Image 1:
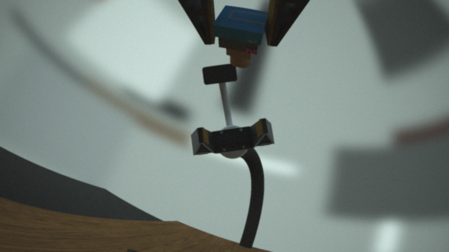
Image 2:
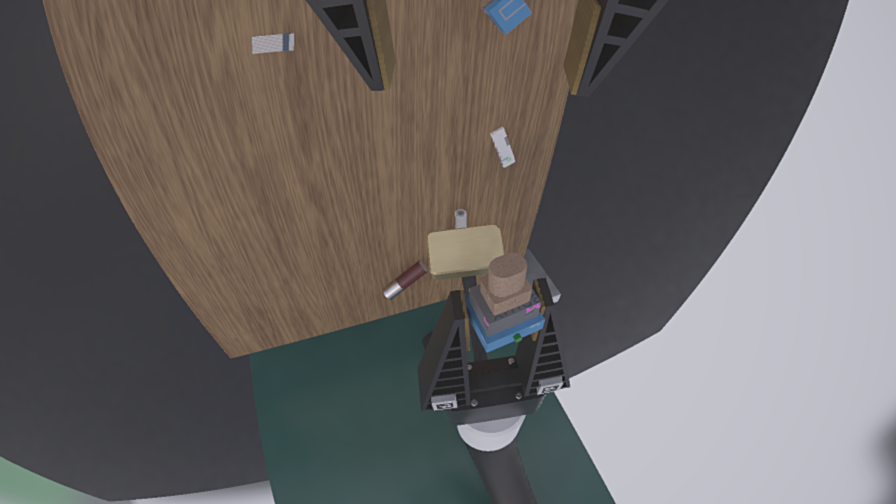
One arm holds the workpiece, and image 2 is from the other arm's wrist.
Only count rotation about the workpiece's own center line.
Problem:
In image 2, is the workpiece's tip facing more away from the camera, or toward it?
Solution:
toward
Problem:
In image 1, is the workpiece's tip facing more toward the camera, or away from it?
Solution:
away
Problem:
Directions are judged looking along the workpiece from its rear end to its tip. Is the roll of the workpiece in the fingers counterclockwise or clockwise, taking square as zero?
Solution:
clockwise
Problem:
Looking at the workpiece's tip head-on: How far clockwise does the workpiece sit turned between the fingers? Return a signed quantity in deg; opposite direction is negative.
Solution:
-15
